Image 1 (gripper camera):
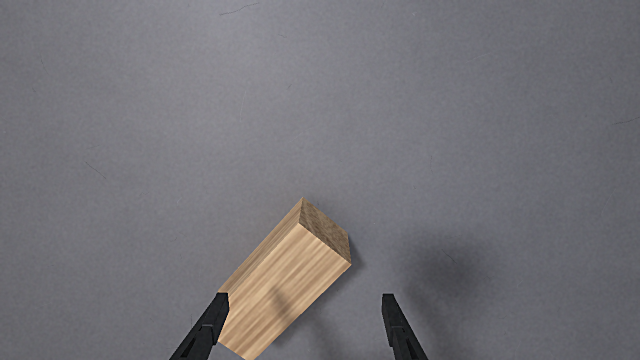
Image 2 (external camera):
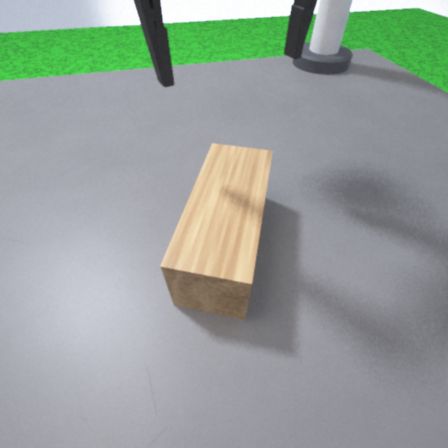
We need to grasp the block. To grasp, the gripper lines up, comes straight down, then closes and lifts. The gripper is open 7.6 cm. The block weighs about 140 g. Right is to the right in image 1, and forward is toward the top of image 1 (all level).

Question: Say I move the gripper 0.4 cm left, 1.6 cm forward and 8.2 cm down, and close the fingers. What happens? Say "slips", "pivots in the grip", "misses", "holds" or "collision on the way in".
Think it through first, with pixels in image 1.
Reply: Open fingertips: [251, 208] and [359, 208]
Their height above the table: 2.1 cm
Way in: clear.
The fingers overlap it by 2.6 cm from their tips.
They meet a corner or a slope.
That's too steep for friction to hold.
Answer: slips
